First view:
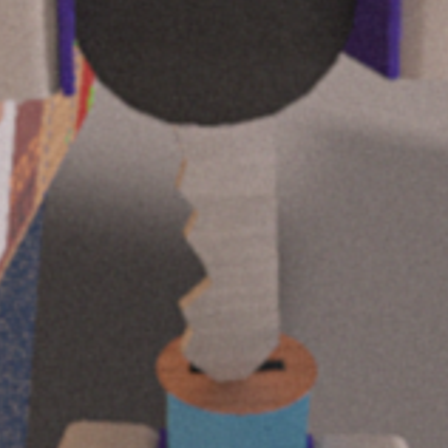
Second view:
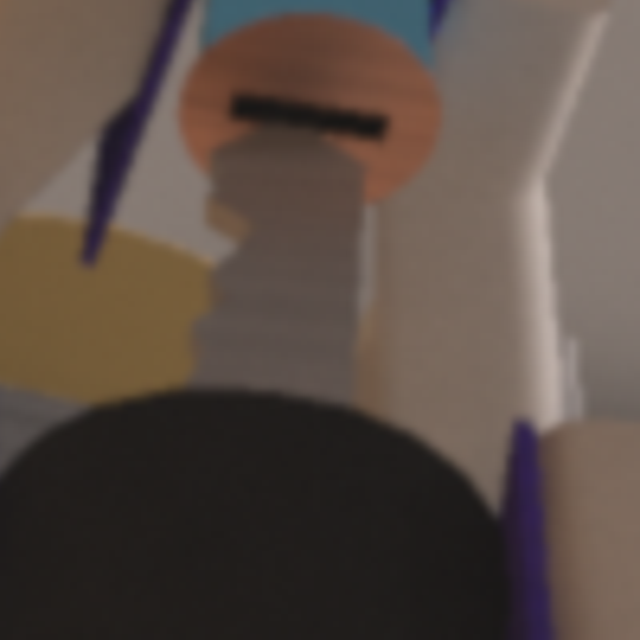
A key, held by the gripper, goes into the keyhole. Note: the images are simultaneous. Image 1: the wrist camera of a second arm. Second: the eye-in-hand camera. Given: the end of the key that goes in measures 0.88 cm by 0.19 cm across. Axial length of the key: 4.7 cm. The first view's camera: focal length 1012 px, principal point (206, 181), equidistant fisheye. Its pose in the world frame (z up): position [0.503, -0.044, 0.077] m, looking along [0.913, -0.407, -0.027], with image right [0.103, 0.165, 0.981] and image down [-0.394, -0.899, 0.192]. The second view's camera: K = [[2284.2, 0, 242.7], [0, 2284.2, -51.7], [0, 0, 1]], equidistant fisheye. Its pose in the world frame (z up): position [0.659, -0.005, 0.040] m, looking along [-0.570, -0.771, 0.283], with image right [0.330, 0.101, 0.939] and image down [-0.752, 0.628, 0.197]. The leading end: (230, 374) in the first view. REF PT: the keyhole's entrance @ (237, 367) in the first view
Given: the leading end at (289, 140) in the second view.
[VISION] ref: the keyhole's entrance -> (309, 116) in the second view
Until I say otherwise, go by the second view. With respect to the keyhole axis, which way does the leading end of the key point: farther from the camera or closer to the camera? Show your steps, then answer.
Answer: If it were straight, the key would be seen about 41° from end-on
It's seen about 34° from end-on
Its rear end leans 41 - 34 = 7° closer to the camera, so its leading end points farther from the camera
Answer: farther
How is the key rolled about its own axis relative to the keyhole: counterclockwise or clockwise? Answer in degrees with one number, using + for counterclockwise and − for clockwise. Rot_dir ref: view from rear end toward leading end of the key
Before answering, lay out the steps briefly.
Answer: Across its leading end, its midline runs from (265, 138) to (312, 142)
Matched to the keyhole, that would run from (266, 136) to (312, 144)
So it's rolled about 6° counterclockwise
Answer: 6
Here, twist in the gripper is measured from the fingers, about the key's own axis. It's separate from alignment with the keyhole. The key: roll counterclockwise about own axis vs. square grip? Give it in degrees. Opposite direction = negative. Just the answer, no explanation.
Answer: -1
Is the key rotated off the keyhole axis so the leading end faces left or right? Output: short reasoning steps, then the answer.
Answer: Leading end at (289, 140)
30 mm back along its center line: (249, 507)
If it were straight, that would be at (269, 561)
The difference has a component of 21.5 px left
At about 21.77 px/mm, that's 21.5 / 21.77 = 1.0 mm
Its rear end leans asin(1.0 / 30) = 2° that way, so its leading end points right
Answer: right
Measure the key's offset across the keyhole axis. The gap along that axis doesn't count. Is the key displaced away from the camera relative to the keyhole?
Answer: Yes
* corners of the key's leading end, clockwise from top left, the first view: (214, 372), (242, 368), (246, 377), (217, 381)
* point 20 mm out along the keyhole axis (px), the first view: (243, 165)
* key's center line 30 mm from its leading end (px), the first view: (215, 42)
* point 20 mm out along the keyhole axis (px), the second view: (299, 379)
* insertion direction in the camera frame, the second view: [0.05, -0.59, 0.81]
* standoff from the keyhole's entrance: 0.3 mm
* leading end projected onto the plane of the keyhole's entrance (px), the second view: (289, 137)
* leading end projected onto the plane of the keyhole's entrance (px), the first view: (230, 377)
